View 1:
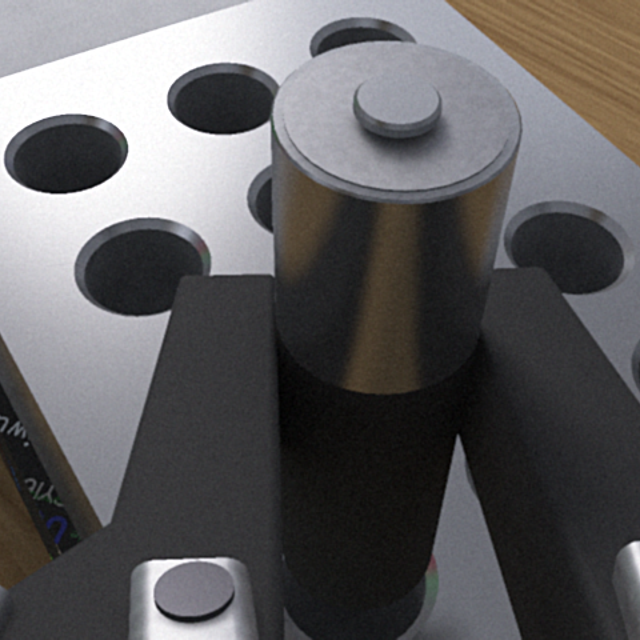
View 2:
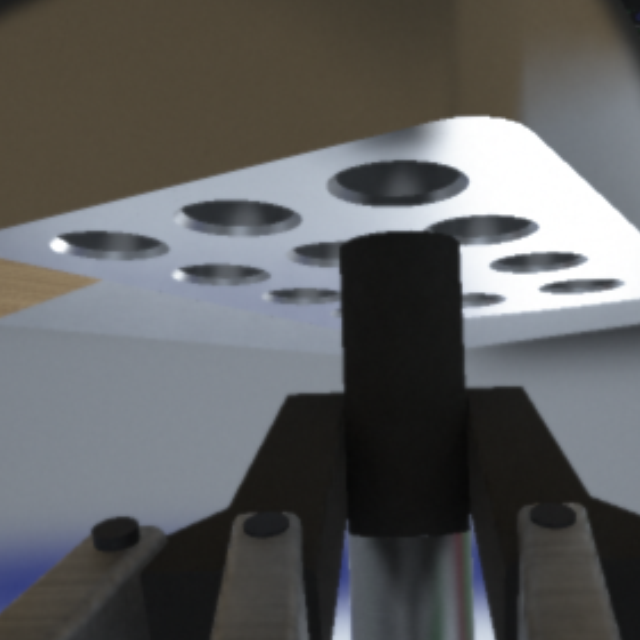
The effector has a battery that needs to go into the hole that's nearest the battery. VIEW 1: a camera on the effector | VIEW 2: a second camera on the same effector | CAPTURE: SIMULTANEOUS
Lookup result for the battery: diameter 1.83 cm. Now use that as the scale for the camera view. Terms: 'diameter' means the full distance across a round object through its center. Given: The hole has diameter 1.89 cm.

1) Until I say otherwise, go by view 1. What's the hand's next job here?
It's lined up and straight, so push it straight in.

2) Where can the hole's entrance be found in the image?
[353, 575]

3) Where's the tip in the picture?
[357, 540]

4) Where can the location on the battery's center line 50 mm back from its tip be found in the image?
[383, 254]

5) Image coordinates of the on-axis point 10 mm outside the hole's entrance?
[357, 537]

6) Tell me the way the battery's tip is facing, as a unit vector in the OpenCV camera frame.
[-0.03, 0.64, 0.77]

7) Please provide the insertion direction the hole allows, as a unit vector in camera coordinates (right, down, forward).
[-0.04, 0.64, 0.77]

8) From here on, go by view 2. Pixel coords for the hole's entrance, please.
[398, 185]

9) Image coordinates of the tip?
[399, 245]

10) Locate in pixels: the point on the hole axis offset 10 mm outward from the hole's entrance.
[399, 251]

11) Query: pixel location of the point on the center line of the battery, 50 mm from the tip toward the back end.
[411, 579]

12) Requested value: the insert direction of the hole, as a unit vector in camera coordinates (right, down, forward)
[-0.03, -1.00, 0.04]

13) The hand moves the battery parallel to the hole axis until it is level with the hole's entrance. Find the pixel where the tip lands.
[398, 186]

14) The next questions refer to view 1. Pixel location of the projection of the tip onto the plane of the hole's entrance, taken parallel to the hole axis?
[353, 573]

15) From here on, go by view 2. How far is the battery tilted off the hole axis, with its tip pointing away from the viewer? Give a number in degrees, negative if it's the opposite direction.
0.0

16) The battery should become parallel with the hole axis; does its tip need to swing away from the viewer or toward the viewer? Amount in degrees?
0.0 degrees

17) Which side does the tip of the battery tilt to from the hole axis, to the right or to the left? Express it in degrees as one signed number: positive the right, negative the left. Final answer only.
-0.4

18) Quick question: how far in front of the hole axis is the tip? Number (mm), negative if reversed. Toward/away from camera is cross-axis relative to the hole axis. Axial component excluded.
0

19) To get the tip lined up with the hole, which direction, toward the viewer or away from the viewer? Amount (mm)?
0 mm
